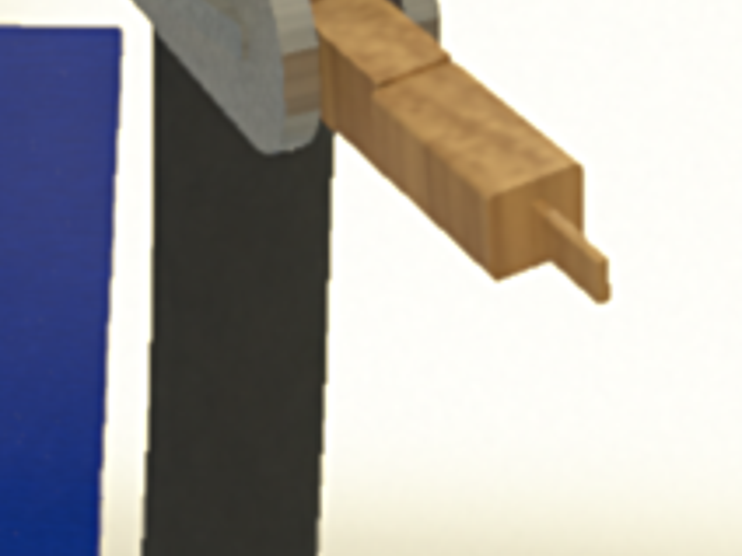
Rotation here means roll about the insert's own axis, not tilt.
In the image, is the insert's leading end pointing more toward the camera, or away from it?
Toward
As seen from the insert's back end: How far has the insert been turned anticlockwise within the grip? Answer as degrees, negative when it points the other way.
-5
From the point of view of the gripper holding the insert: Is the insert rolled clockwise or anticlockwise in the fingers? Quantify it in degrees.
Clockwise, 5°
